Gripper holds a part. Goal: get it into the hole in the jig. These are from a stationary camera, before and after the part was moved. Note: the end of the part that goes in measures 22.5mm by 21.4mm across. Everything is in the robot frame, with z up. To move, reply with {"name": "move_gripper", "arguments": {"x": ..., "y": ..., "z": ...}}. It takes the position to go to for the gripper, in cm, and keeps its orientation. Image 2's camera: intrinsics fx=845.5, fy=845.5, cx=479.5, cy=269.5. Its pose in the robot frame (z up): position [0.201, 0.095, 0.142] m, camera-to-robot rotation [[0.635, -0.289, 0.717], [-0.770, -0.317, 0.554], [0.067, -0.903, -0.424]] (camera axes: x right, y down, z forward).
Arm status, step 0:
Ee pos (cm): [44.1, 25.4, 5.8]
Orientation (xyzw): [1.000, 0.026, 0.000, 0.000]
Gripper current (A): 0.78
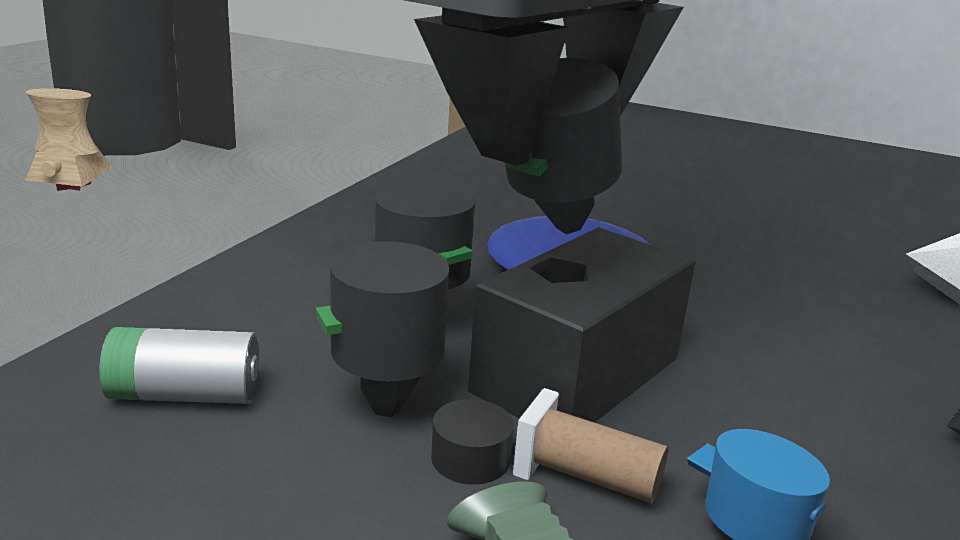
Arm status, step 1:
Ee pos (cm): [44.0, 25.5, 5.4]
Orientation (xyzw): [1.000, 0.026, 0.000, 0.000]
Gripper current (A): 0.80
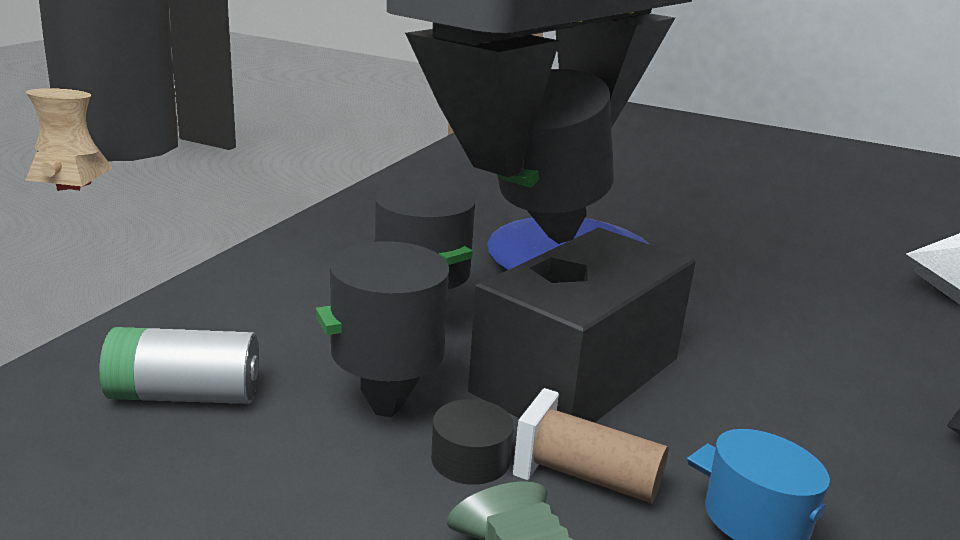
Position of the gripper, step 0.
[44.1, 25.4, 5.8]
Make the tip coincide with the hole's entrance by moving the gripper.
{"name": "move_gripper", "arguments": {"x": 43.8, "y": 25.2, "z": 4.1}}
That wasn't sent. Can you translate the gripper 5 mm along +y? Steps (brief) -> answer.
Now at [44.0, 25.5, 5.4]
Move by [0.0, 0.5, 0.0]
x: 44.0 + 0.0 = 44.0
y: 25.5 + 0.5 = 26.0
z: 5.4 + 0.0 = 5.4
=> {"name": "move_gripper", "arguments": {"x": 44.0, "y": 26.0, "z": 5.4}}
